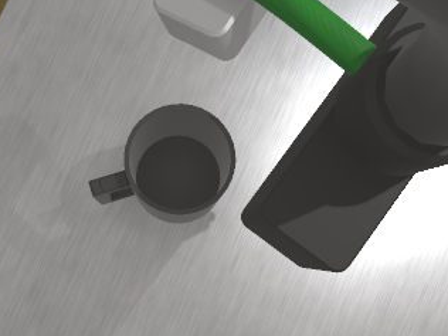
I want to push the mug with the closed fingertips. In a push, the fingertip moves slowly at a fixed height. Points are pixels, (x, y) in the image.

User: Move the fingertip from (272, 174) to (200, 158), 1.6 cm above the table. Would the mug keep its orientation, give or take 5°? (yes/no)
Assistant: no
